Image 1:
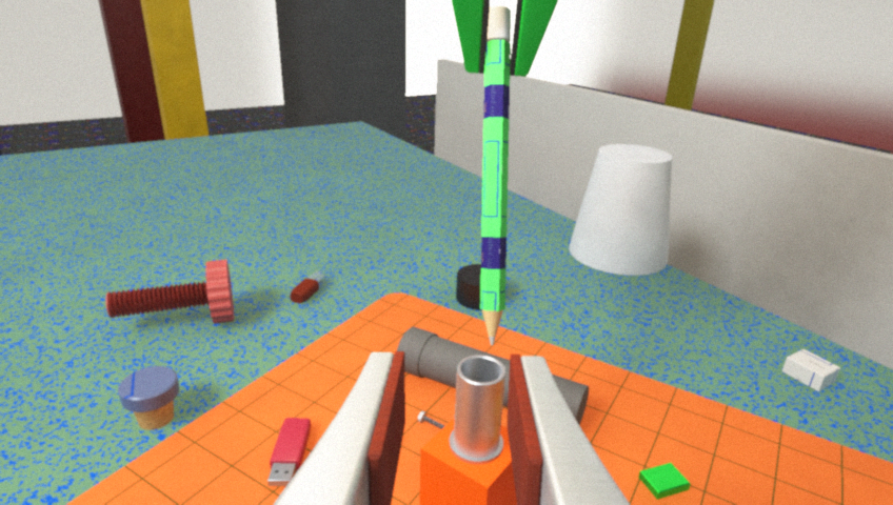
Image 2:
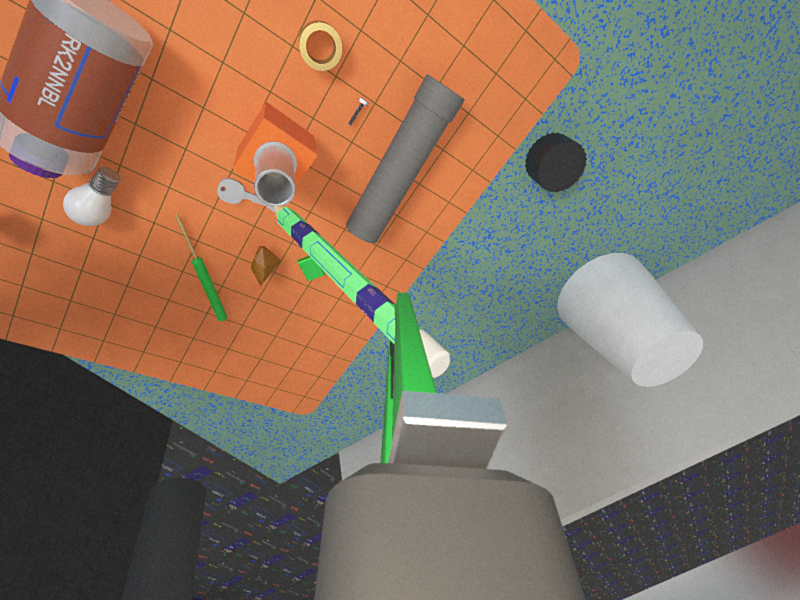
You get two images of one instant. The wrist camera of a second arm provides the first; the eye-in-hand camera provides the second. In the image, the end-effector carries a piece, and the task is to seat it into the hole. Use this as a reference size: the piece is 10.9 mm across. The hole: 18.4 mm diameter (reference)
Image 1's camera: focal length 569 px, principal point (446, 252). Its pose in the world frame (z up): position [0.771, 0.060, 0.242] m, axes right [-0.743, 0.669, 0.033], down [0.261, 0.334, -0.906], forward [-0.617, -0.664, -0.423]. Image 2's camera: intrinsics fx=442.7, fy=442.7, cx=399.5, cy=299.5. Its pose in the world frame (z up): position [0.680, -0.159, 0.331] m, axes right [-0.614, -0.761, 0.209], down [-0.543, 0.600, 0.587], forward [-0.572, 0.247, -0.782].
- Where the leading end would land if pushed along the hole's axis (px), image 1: (490, 369)
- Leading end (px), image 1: (492, 344)
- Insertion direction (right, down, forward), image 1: [-0.03, 0.91, 0.42]
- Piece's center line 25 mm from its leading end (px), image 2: (293, 223)
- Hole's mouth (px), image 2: (274, 189)

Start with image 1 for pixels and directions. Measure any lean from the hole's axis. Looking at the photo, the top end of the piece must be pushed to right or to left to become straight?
right
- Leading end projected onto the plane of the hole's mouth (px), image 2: (275, 195)
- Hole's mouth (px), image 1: (481, 368)

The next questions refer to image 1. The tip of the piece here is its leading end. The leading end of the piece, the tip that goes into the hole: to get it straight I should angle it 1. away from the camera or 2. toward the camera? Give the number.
1
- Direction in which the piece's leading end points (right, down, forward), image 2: [-0.55, -0.50, 0.66]
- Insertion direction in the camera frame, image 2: [-0.21, -0.59, 0.78]
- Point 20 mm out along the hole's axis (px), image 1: (484, 331)
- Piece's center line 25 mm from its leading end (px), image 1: (493, 288)
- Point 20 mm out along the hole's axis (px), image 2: (274, 203)
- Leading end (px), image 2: (274, 205)
